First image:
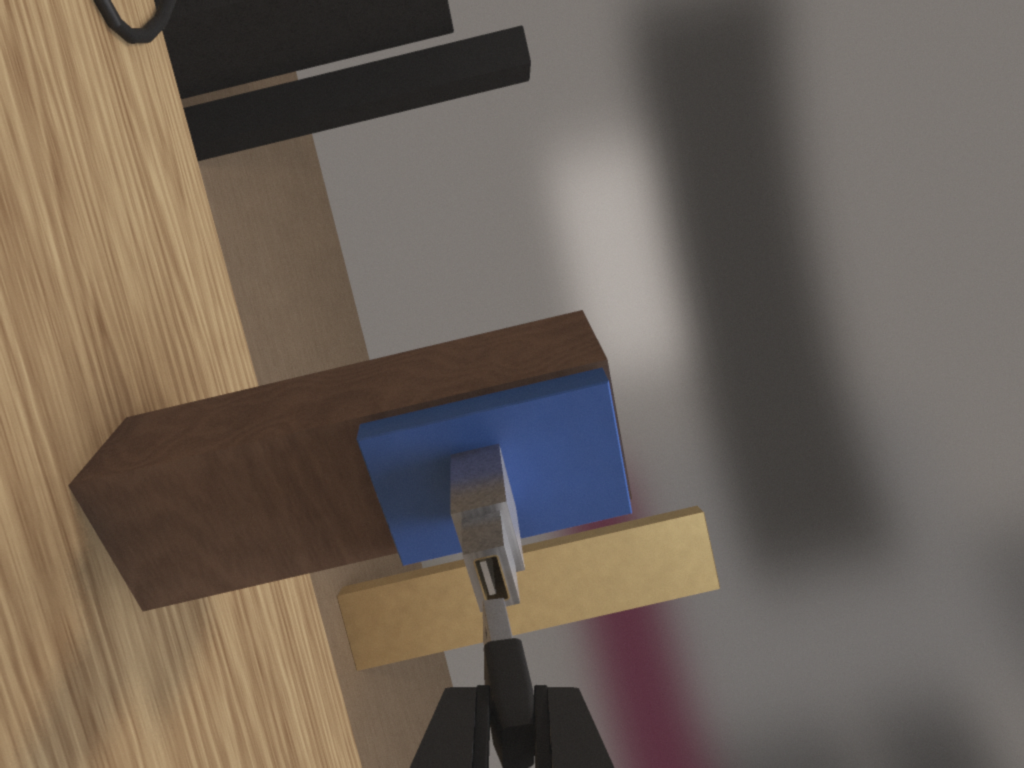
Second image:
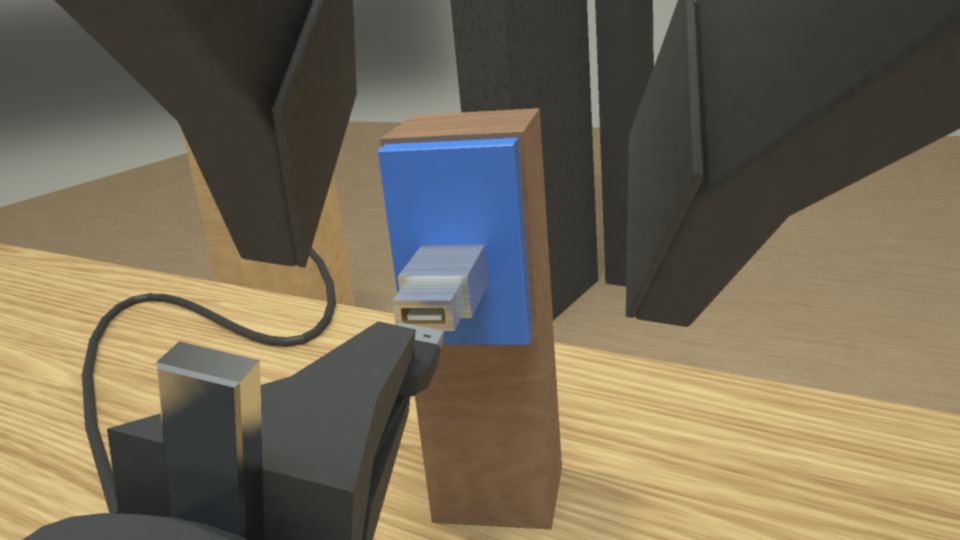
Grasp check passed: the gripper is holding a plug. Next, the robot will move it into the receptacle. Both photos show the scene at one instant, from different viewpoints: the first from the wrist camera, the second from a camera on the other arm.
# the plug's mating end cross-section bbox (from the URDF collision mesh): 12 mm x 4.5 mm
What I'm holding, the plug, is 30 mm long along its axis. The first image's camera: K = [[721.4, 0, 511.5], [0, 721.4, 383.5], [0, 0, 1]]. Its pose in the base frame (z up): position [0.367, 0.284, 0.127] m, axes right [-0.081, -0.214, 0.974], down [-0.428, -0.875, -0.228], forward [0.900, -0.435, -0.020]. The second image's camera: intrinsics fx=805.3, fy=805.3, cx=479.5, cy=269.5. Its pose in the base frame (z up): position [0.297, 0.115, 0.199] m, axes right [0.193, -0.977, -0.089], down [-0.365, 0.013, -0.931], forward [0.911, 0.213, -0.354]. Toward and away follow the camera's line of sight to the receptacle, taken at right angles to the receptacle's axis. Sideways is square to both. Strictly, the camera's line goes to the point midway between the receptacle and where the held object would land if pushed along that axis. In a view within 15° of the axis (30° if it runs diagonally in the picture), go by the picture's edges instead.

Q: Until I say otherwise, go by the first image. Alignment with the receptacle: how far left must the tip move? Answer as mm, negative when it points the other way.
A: 0
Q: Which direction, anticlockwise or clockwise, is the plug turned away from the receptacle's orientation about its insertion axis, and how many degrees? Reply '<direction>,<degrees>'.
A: clockwise,12
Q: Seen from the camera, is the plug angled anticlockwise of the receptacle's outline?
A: No
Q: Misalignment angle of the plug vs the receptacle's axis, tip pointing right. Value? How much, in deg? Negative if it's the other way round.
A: -5
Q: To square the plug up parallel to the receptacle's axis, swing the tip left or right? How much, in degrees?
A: Right, 5 degrees
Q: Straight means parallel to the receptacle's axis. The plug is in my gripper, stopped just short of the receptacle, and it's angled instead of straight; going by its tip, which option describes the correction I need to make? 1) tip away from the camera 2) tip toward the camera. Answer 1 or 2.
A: 1
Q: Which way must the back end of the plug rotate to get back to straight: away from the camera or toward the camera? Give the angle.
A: Toward the camera, 2°
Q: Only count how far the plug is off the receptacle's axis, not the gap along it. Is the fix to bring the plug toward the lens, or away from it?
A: Toward the lens, 2 mm.
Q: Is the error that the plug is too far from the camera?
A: Yes
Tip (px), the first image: (493, 620)
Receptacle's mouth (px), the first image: (491, 579)
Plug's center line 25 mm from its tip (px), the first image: (513, 723)
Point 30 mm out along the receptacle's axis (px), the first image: (501, 690)
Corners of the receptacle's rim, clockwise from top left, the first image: (474, 560), (496, 555), (508, 598), (487, 603)
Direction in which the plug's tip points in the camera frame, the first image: [-0.17, -0.45, 0.88]
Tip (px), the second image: (421, 334)
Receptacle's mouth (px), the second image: (423, 315)
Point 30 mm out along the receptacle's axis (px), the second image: (391, 367)
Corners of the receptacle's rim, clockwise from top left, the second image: (400, 307), (444, 307), (445, 323), (402, 323)
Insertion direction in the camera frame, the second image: [0.19, -0.36, 0.91]
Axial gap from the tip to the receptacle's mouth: 10 mm
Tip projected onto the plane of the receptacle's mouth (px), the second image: (430, 318)
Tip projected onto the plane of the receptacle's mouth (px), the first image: (490, 587)
